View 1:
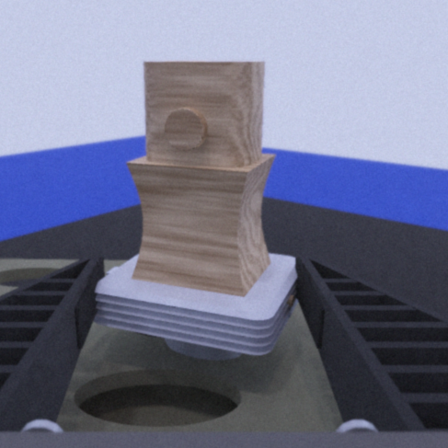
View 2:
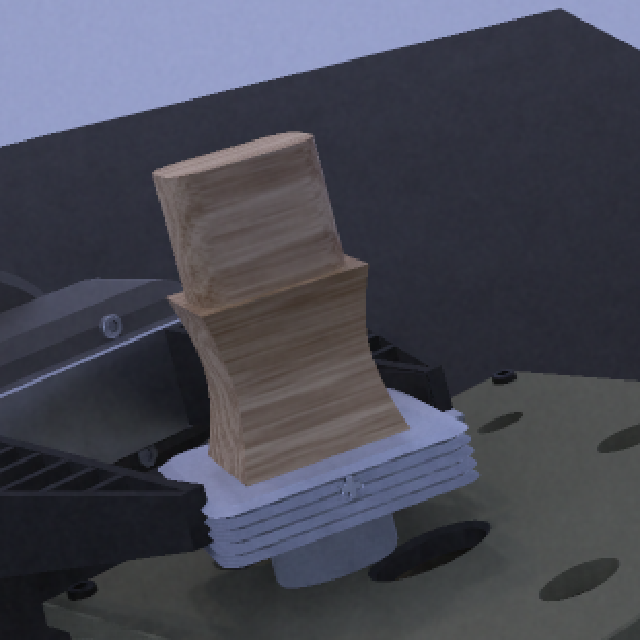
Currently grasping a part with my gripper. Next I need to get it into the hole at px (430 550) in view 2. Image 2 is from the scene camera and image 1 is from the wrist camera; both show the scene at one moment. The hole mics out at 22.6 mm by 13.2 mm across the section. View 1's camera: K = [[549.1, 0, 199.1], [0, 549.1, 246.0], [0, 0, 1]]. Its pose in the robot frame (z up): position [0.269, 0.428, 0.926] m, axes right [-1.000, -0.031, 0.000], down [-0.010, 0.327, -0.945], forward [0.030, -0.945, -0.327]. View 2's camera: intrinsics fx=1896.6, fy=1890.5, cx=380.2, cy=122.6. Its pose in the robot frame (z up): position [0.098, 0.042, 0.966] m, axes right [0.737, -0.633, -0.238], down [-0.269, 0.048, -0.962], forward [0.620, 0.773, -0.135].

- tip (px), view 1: [203, 346]
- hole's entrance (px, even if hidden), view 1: [170, 325]
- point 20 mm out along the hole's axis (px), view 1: [169, 260]
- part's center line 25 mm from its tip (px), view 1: [203, 259]
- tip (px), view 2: [338, 564]
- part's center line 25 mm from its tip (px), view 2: [302, 425]
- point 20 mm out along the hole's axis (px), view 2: [401, 438]
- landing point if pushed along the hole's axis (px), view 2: [339, 564]
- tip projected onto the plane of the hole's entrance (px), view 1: [203, 347]
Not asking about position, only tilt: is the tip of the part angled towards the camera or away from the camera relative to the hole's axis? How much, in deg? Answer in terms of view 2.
0.0°
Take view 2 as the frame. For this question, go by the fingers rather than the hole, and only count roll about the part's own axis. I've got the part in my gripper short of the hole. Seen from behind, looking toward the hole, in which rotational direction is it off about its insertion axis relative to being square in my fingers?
Clockwise
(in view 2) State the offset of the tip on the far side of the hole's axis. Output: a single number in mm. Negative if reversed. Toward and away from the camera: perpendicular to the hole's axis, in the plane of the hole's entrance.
4
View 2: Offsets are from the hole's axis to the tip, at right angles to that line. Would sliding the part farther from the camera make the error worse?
Yes
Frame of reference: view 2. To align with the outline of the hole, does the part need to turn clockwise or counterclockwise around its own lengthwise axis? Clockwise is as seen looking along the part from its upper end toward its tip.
counterclockwise
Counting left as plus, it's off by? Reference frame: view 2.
15 mm
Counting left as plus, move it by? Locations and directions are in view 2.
-15 mm
